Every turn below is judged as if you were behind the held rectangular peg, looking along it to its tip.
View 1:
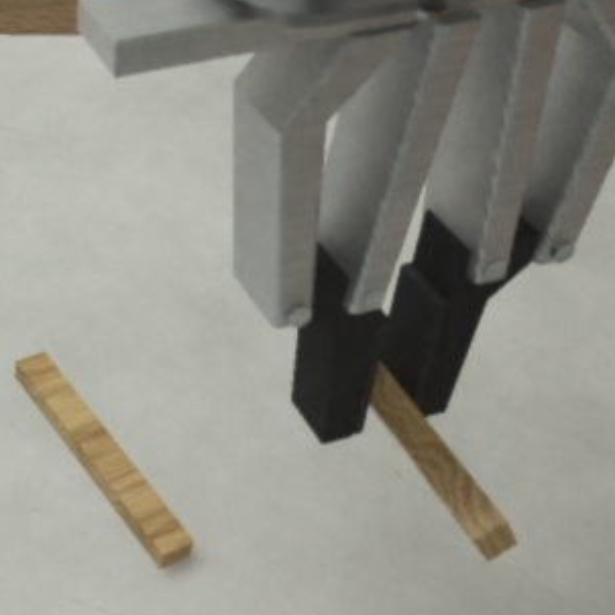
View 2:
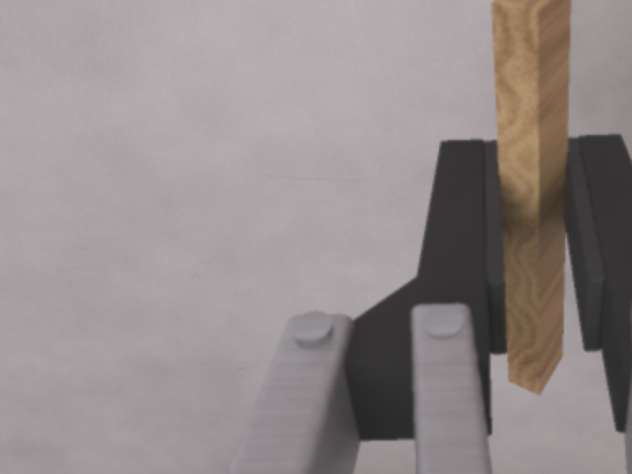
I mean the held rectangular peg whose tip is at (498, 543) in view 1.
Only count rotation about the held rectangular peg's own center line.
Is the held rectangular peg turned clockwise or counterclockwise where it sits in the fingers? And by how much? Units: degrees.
31 deg clockwise
